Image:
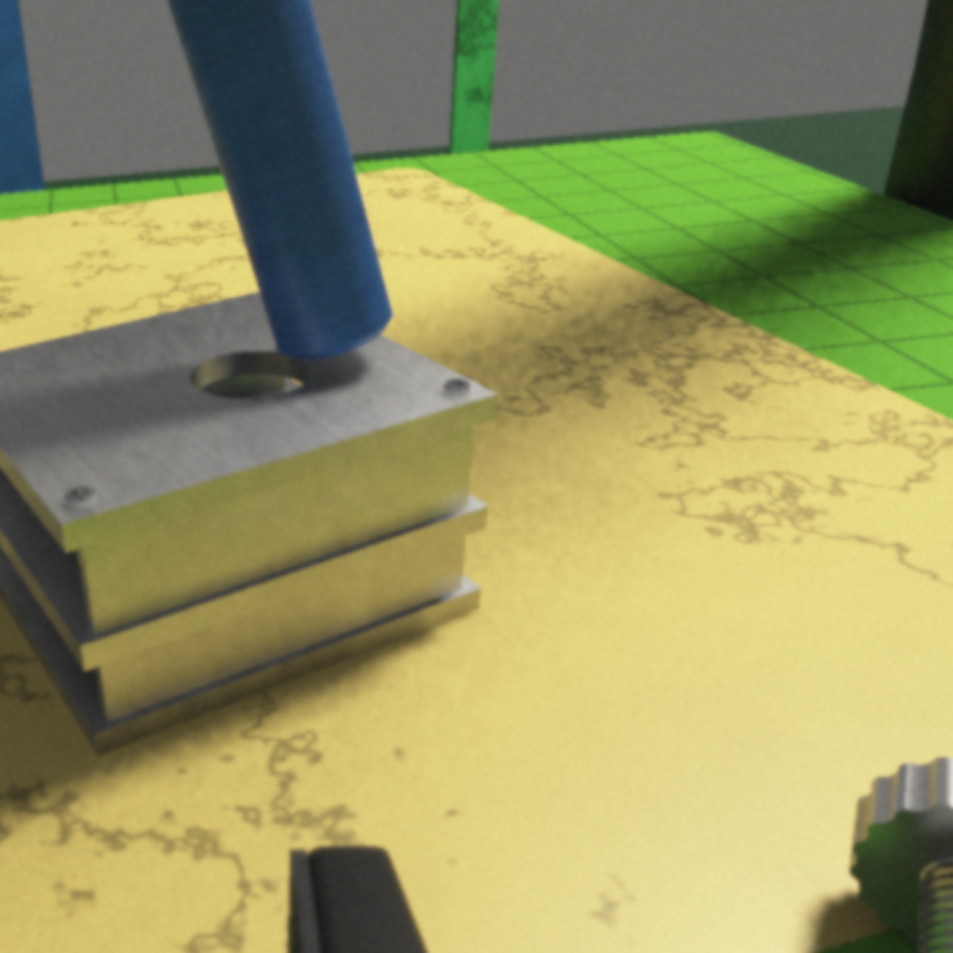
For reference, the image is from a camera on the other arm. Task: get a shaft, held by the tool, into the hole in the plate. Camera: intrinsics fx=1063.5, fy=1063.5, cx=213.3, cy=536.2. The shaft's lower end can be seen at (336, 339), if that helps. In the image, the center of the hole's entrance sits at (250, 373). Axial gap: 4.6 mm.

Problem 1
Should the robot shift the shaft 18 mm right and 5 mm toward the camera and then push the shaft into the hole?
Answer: Not yet. That move goes the wrong way. Tilt the shaft's top 15 degrees right and 5 degrees toward the camera, pivoting on its leading end. Move the shaft 18 mm left and 5 mm toward the camera. Then slide it straight in.
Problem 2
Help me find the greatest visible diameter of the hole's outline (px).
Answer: 120
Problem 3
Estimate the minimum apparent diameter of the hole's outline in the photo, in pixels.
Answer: 47
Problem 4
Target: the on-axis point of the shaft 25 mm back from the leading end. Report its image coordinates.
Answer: (303, 222)
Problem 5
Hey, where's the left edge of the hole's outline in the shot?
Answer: (190, 375)
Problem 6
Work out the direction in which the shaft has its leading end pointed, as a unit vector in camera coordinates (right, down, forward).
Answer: [0.32, 0.86, 0.41]
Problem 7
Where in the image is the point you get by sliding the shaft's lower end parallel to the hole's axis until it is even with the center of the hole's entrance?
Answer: (336, 360)
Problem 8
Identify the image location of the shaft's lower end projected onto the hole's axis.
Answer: (249, 352)
